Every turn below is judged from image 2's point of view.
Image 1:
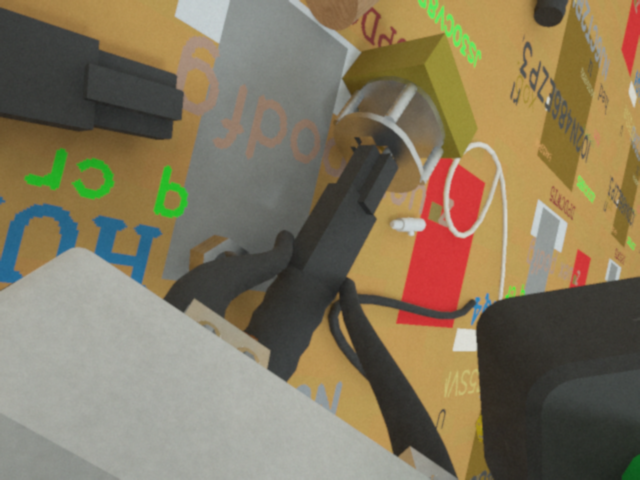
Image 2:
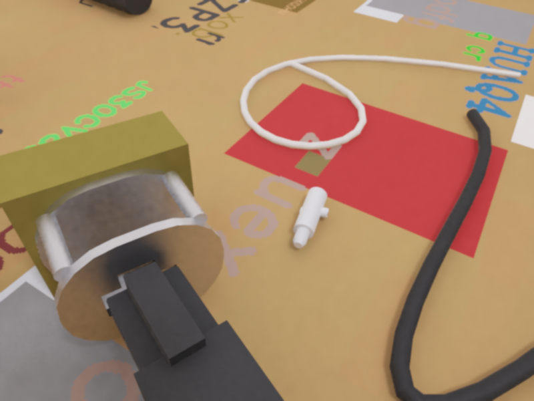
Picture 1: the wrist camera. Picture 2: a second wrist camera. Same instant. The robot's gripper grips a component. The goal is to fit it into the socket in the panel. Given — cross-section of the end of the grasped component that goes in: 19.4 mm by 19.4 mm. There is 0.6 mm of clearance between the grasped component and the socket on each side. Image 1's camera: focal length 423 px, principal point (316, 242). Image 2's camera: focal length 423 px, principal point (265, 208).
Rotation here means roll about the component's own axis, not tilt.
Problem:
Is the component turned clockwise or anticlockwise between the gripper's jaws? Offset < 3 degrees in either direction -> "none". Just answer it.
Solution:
clockwise
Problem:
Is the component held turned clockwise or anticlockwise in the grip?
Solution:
clockwise
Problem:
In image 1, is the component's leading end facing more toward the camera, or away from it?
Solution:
away
